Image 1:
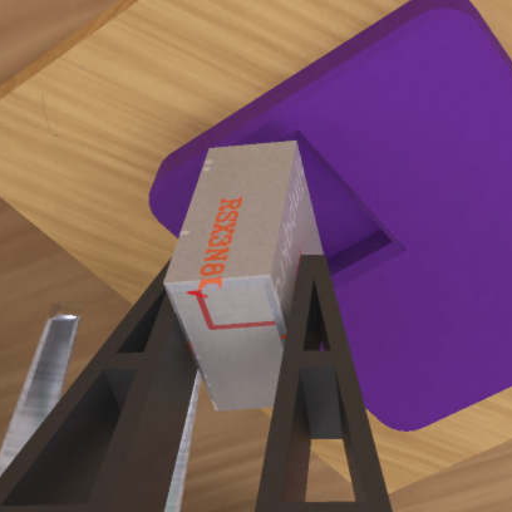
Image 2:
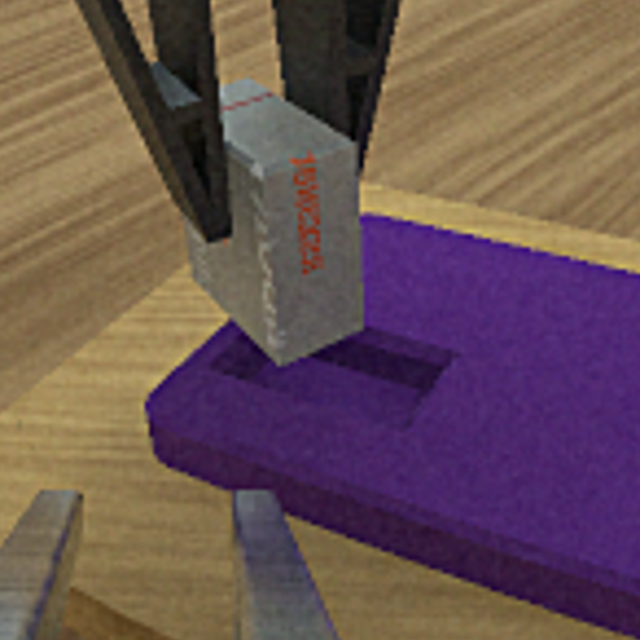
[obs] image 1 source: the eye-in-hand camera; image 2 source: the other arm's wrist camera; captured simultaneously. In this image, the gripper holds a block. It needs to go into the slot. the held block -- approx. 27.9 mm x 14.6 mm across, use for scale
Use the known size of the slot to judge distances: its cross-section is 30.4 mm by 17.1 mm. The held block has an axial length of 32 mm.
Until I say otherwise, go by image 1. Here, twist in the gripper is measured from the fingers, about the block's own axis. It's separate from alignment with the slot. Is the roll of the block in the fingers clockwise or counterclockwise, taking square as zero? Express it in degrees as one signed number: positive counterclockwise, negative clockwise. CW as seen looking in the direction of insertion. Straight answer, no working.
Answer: 5.4
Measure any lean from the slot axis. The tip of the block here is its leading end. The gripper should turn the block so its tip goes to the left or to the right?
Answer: So the tip goes to the left.
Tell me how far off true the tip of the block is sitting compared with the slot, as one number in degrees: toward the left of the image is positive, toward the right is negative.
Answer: -1.5°
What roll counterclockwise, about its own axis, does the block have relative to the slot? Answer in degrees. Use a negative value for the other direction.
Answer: -27.6
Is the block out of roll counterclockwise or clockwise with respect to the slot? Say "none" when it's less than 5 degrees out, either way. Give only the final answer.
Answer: clockwise
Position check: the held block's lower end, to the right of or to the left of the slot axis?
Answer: left
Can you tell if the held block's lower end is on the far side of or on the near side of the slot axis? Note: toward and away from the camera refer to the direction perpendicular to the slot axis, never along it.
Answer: near side
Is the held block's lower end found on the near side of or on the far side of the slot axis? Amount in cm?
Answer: near side, 0.8 cm
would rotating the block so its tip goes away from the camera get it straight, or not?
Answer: yes
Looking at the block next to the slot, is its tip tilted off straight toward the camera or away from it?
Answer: Its tip is tilted off toward the camera.
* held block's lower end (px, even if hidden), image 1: (271, 204)
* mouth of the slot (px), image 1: (310, 219)
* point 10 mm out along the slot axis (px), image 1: (306, 254)
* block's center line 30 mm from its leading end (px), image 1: (242, 339)
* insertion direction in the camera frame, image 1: [-0.04, -0.54, 0.84]
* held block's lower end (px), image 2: (274, 306)
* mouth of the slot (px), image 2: (334, 360)
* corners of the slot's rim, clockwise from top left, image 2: (222, 364), (279, 309), (446, 356), (398, 420)
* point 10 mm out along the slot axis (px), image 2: (332, 306)
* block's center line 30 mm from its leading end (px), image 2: (256, 132)
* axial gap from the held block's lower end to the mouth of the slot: 0.7 cm
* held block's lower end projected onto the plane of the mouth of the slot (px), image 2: (277, 342)
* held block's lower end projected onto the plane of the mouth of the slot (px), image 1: (275, 181)
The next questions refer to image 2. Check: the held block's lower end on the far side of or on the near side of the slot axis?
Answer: far side
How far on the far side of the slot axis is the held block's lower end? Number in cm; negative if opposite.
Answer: 0.6
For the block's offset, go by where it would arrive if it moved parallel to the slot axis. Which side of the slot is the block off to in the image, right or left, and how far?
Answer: Left, 9 mm
